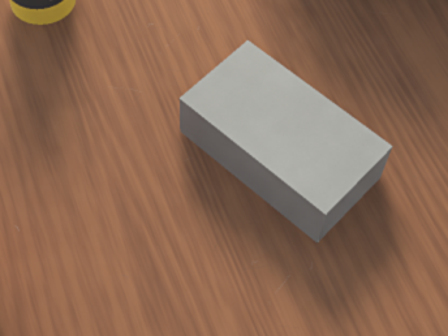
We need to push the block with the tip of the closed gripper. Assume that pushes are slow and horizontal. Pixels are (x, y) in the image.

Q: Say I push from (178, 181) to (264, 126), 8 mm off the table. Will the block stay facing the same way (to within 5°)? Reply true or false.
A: false
